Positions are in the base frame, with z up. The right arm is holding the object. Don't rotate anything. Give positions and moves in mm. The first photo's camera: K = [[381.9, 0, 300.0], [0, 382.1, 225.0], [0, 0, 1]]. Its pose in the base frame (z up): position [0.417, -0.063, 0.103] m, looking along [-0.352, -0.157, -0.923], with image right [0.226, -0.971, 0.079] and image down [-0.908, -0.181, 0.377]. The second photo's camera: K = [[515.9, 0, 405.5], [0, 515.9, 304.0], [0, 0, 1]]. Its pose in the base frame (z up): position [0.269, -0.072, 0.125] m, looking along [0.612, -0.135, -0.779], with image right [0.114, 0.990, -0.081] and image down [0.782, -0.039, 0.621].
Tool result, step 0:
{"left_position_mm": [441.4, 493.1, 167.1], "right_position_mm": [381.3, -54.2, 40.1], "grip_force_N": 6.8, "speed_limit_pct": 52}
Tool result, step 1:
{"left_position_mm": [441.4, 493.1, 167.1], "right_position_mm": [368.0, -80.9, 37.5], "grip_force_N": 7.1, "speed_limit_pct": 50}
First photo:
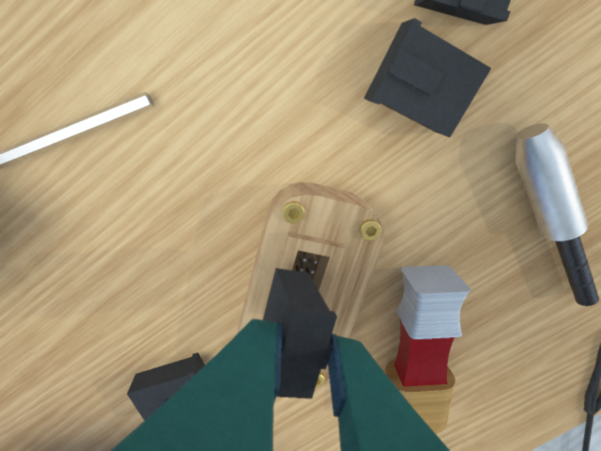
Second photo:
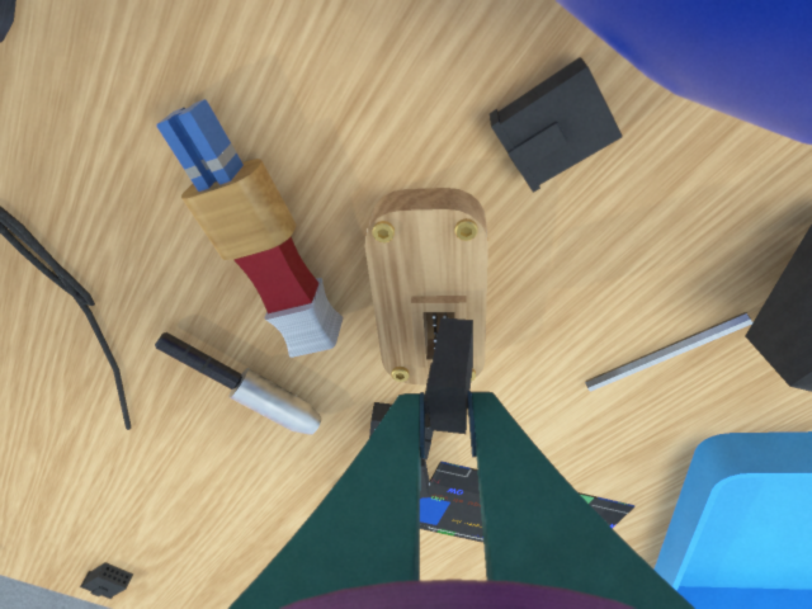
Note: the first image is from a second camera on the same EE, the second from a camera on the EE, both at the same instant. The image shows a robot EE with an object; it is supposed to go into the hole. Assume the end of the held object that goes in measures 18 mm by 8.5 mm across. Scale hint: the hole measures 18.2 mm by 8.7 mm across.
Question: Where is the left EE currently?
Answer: [441.4, 493.1, 167.1]
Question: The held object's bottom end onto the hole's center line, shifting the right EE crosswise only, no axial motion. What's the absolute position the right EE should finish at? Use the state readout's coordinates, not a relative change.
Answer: [371.2, -86.2, 37.5]
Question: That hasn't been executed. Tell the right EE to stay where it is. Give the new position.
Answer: [368.0, -80.9, 37.5]
